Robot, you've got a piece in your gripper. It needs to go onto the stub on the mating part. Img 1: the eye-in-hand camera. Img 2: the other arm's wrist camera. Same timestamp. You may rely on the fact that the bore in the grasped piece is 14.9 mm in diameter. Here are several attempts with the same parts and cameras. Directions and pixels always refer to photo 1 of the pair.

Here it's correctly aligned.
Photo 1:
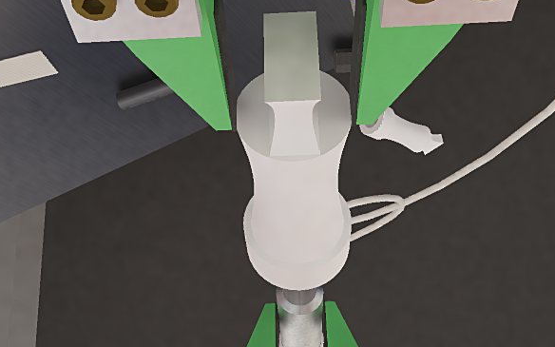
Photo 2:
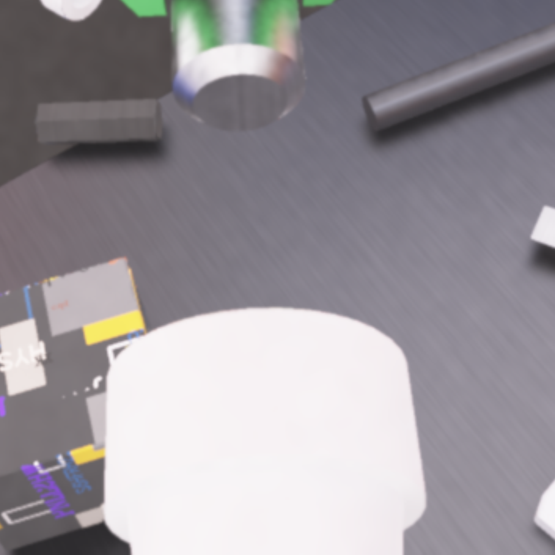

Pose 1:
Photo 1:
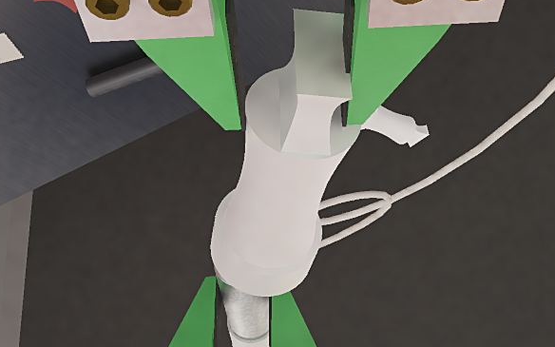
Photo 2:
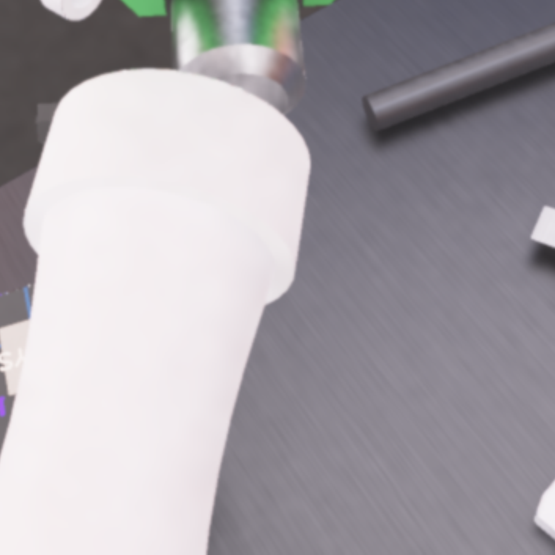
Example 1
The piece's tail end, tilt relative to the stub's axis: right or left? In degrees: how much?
12° right

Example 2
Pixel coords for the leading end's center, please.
(261, 249)
